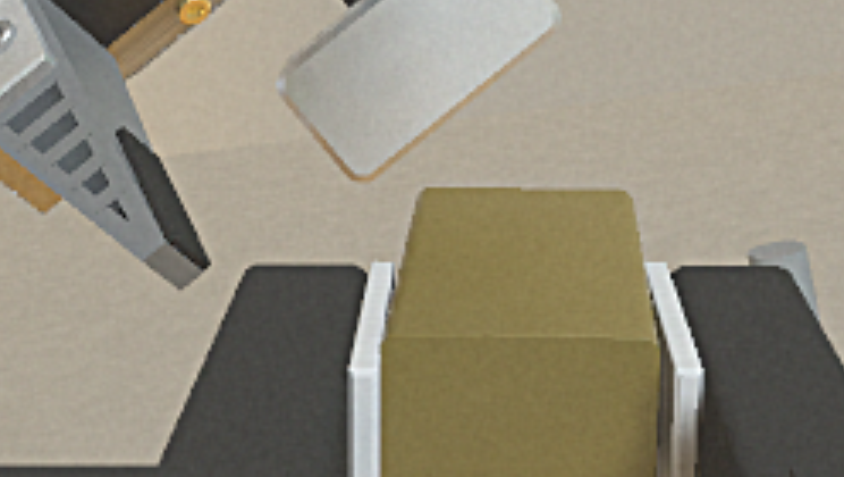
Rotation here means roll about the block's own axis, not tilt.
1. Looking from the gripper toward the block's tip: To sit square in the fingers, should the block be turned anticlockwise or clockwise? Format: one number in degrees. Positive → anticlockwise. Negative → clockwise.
0
